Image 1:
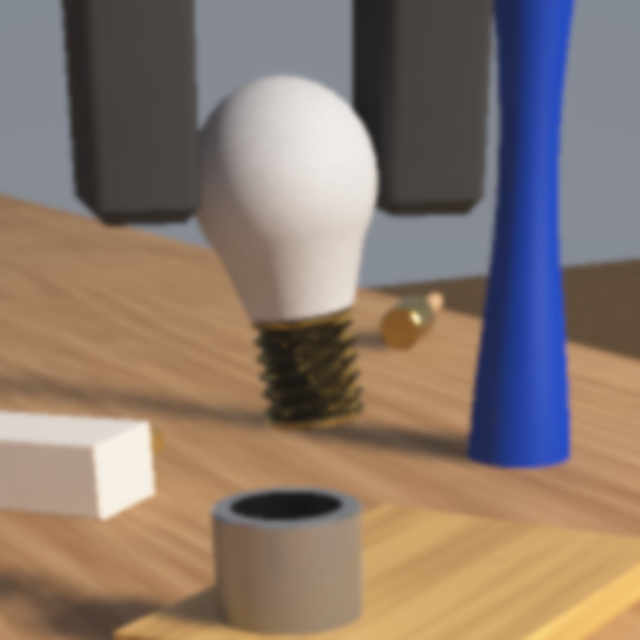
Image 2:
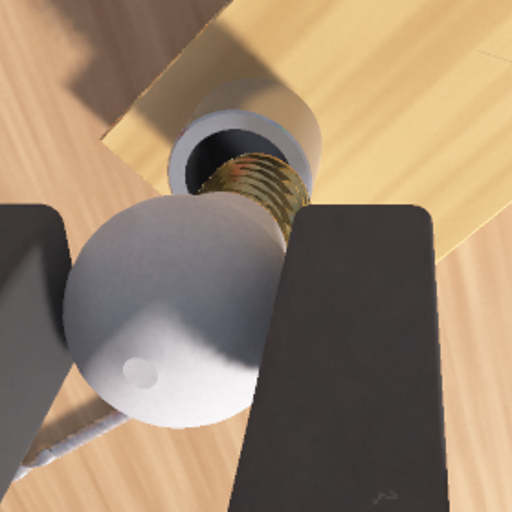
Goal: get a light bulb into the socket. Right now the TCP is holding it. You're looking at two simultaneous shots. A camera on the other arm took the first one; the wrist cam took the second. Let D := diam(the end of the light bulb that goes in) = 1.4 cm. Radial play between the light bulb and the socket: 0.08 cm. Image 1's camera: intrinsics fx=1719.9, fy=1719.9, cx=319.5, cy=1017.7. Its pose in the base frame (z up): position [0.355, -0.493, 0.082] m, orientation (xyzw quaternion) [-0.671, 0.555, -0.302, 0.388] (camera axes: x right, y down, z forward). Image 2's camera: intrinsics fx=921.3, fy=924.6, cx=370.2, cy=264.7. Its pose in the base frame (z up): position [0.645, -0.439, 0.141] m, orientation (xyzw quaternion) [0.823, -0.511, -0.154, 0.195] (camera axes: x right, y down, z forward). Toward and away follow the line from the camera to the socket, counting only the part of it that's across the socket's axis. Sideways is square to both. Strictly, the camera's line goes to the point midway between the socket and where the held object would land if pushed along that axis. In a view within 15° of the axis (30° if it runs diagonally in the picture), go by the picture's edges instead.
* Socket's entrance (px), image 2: [239, 181]
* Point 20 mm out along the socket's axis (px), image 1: [280, 351]
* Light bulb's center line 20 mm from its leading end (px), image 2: [212, 270]

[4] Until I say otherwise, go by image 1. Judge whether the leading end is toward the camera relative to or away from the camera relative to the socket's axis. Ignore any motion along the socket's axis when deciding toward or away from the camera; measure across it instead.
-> Away

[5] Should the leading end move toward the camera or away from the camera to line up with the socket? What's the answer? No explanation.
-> Toward
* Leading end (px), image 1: [315, 418]
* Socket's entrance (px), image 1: [286, 505]
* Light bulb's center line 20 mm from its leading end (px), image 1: [293, 260]

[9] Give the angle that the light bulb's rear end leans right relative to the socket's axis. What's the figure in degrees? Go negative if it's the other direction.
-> -7

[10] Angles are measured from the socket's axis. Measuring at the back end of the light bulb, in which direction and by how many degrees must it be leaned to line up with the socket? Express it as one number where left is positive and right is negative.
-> -7°
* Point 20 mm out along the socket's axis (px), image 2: [210, 245]

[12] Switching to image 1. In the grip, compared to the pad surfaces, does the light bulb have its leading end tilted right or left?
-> Right
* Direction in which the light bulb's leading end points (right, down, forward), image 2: [0.17, -0.45, 0.88]
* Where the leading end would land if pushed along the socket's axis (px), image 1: [317, 498]
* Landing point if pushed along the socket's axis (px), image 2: [272, 169]
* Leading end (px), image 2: [260, 200]

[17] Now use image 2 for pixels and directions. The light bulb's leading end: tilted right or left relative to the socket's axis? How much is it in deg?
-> 7 degrees right

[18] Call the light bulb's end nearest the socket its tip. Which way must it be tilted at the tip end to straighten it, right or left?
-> left

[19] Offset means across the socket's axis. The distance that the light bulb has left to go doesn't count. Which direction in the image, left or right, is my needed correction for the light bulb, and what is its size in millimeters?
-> Left, 3.7 mm

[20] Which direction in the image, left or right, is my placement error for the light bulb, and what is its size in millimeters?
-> Right, 3.7 mm
